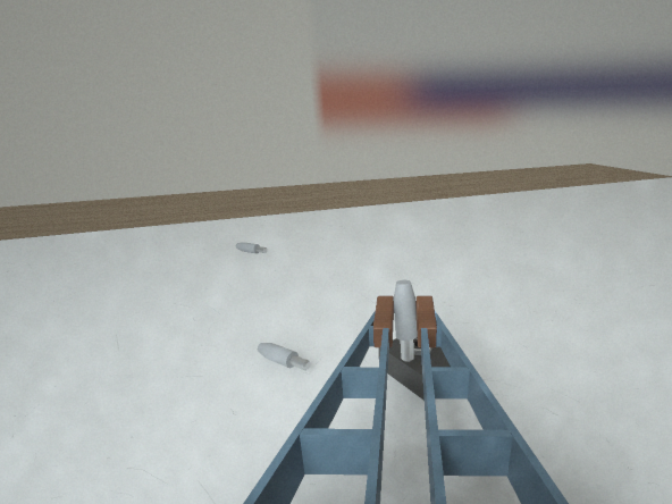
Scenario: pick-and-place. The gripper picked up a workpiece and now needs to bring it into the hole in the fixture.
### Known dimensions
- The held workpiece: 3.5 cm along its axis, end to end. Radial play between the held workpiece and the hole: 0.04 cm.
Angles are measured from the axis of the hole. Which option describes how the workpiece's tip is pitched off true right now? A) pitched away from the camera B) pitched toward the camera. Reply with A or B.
B

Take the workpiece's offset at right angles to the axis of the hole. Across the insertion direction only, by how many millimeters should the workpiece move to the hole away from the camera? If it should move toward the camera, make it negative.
+32.2 mm

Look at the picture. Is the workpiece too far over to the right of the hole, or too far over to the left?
left

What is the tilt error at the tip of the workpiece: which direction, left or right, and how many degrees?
Right, 3°

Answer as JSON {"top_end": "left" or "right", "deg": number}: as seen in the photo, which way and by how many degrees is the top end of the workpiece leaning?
{"top_end": "left", "deg": 3}
